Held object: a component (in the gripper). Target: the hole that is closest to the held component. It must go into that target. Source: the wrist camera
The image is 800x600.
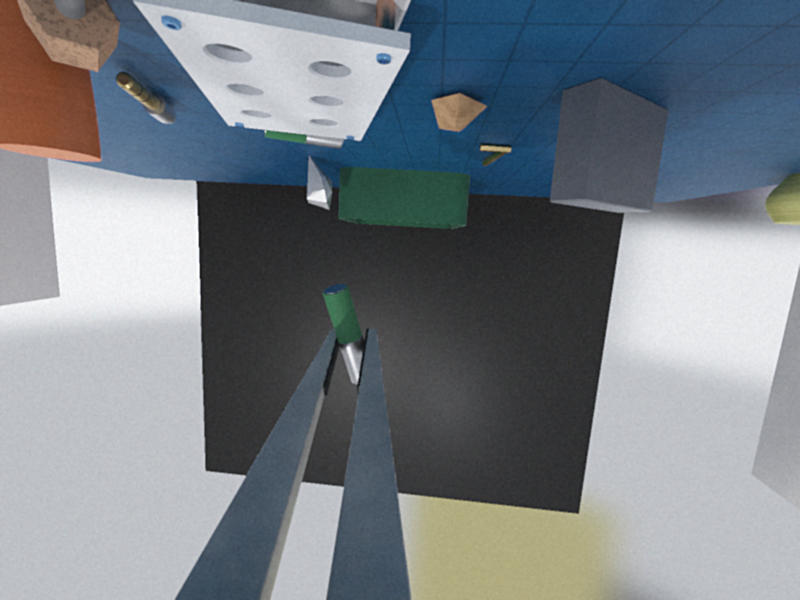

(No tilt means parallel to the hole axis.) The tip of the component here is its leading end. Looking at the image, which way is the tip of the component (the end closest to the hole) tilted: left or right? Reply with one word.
left

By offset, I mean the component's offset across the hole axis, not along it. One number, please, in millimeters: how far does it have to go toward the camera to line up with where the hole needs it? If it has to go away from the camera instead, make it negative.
+5 mm

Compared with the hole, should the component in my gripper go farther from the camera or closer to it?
It should go closer to the camera.

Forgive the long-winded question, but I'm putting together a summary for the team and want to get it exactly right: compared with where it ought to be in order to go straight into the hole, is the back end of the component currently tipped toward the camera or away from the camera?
Away

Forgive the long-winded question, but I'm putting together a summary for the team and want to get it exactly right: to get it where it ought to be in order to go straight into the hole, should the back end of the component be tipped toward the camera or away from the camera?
Toward

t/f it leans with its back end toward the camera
false

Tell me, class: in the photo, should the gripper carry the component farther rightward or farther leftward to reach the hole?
It should carry it farther leftward.

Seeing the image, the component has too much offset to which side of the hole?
The right

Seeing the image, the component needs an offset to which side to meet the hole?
The left
